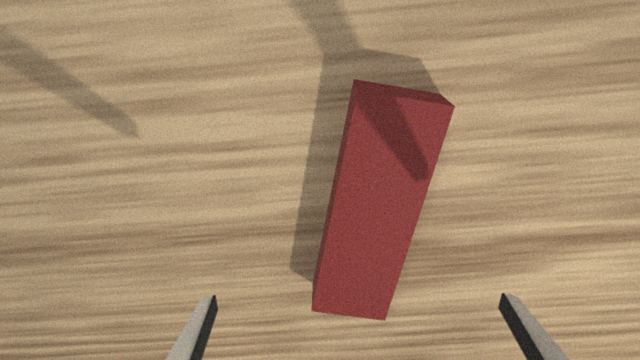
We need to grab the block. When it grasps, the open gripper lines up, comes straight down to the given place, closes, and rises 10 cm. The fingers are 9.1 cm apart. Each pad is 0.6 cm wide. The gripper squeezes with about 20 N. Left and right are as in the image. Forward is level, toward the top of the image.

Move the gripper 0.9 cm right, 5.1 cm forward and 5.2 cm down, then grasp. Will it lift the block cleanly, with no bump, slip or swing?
Yes

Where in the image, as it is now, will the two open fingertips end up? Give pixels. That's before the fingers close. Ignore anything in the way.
(258, 105) and (495, 101)
